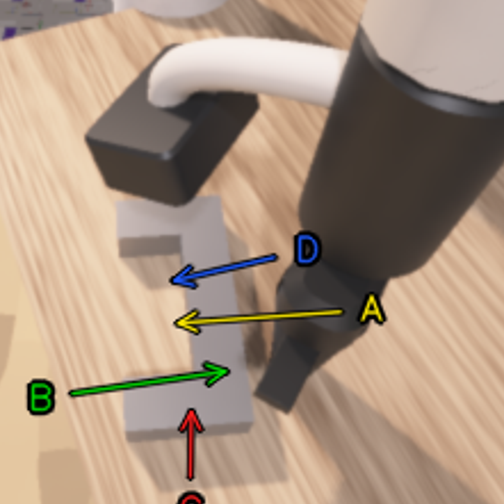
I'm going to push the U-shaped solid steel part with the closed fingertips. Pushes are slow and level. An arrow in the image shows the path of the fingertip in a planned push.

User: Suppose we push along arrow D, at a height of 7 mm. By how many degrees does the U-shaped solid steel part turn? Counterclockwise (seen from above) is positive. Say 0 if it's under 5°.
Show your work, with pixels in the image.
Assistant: The push goes from (274, 257) to (174, 280).
In the image, it goes mostly left.
The center of mass is at (190, 307).
The push's line passes above the center of mass.
Pushing left, above the center of mass, turns it counterclockwise.
Answer: 28
